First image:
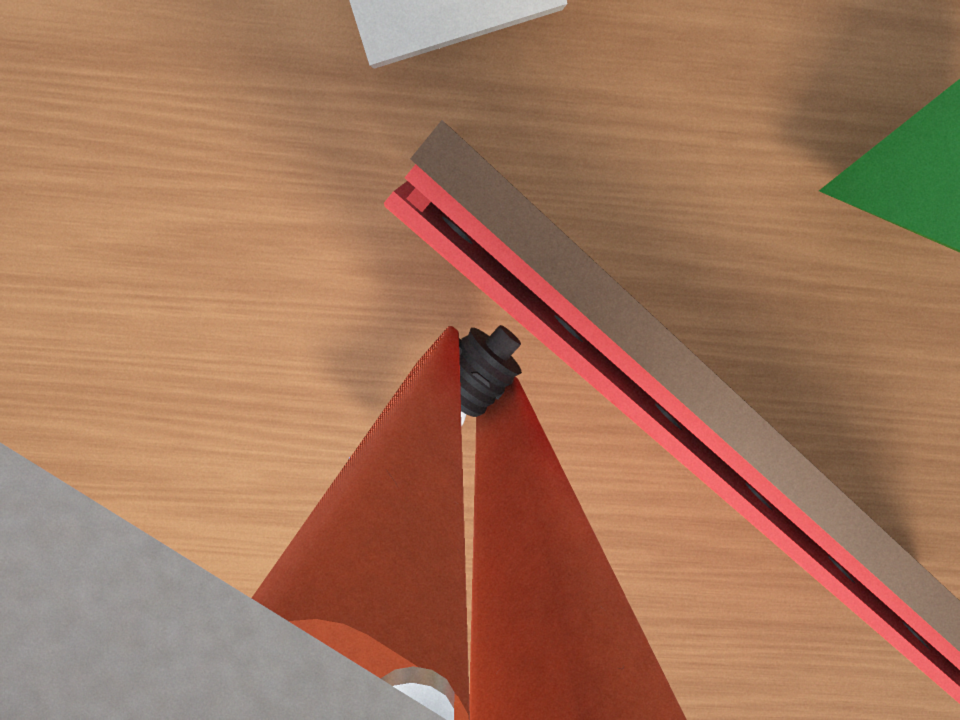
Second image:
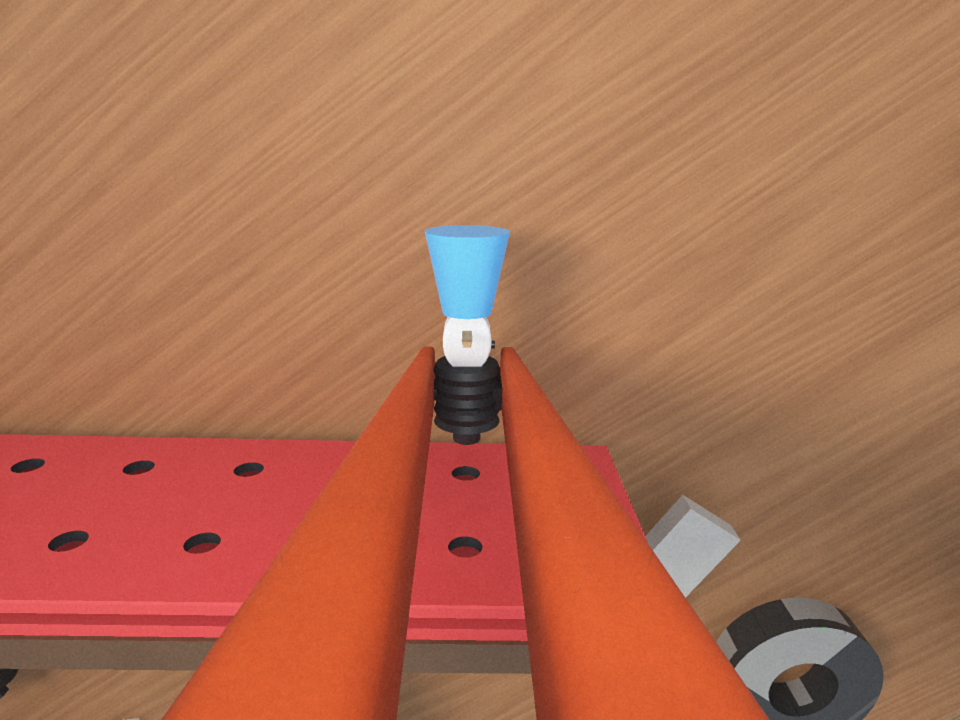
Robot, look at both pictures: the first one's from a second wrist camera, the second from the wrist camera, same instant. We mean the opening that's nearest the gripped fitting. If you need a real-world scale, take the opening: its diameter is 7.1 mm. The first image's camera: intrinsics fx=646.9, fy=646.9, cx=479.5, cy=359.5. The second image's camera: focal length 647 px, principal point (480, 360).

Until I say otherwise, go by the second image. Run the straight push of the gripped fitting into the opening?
Not yet. Move the gripped fitting 1 mm to the far side. Then guide it straight in.
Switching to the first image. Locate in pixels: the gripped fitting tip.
(510, 334)
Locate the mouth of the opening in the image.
(540, 300)
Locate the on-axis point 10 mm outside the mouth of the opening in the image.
(510, 332)
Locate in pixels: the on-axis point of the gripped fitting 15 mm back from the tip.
(468, 381)
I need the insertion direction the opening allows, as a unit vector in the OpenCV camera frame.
[0.66, -0.71, -0.23]
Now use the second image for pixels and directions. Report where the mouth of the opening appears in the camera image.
(465, 473)
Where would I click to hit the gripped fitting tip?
(466, 438)
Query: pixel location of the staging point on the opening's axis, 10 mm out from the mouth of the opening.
(466, 437)
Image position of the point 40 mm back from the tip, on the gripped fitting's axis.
(467, 275)
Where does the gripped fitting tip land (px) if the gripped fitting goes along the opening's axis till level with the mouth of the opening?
(465, 476)
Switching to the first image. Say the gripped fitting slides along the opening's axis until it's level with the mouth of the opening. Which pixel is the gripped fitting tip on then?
(541, 301)
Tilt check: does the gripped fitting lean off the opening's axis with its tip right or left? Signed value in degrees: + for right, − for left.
-0.9
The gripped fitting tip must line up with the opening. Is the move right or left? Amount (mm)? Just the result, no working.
0 mm
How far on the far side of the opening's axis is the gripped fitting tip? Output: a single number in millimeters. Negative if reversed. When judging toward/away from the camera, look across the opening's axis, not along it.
-1
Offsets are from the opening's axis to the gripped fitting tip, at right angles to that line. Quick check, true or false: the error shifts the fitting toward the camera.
True
